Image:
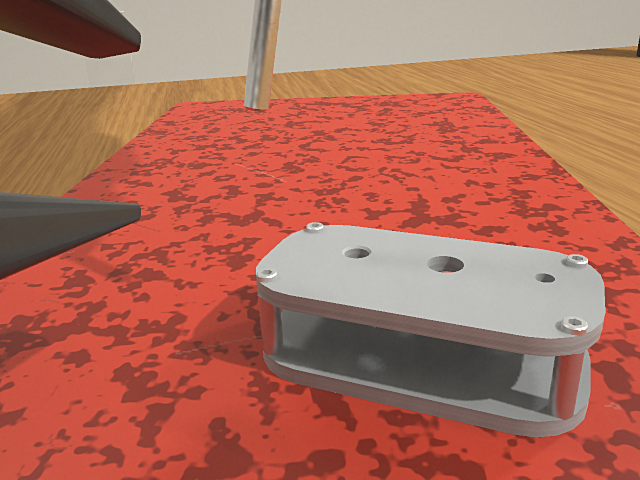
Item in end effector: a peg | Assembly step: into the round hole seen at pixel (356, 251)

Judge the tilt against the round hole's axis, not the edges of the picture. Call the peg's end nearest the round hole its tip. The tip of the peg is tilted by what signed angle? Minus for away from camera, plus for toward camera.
+4°
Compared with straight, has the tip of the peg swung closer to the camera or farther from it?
closer
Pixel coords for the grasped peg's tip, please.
(255, 109)
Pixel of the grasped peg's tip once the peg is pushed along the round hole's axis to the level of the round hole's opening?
(267, 241)
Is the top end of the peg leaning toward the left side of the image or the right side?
Right side
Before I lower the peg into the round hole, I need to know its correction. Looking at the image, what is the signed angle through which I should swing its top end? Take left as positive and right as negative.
11°
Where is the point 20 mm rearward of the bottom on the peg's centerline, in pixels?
(266, 18)
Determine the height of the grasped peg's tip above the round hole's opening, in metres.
0.0336 m
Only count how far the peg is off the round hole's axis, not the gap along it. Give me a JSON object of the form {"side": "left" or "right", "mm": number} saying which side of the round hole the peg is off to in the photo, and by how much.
{"side": "left", "mm": 22.1}
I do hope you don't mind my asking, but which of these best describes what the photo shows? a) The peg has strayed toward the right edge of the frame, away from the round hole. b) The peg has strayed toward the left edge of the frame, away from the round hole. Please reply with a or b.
b
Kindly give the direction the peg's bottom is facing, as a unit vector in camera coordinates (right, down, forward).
[-0.15, 0.93, 0.35]
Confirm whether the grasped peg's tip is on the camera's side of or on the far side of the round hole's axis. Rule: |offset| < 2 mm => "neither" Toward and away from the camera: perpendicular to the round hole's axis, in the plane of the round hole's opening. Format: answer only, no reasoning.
Far side
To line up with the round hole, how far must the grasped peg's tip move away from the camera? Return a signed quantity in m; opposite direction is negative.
-0.0086
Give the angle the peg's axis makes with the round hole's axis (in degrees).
12°
